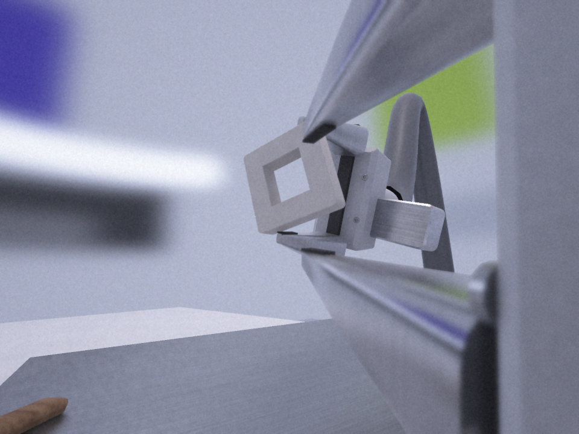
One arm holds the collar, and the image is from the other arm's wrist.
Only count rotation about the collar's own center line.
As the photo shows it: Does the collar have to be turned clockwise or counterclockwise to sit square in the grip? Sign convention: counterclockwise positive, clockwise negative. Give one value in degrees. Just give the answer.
-30

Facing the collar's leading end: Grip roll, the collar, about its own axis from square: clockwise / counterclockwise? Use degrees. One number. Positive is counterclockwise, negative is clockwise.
30

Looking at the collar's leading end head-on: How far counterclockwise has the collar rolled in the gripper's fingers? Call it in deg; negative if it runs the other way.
30
